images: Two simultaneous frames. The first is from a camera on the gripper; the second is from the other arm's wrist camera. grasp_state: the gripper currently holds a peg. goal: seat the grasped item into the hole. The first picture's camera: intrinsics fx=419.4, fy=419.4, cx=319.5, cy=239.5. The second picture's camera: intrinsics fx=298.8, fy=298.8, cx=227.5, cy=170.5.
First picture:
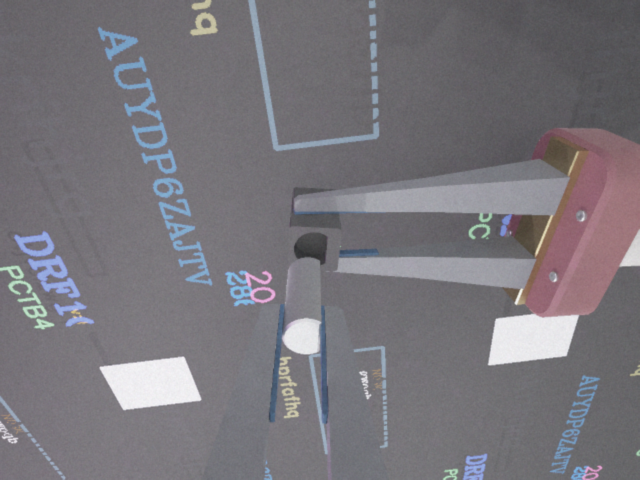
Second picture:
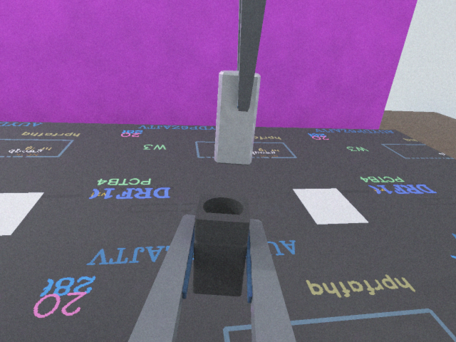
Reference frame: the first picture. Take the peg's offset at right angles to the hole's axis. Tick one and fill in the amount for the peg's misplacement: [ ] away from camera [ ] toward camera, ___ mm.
Toward camera, 2.6 mm

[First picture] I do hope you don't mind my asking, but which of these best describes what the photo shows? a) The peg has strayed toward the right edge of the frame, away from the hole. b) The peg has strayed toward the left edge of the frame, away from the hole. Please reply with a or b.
b
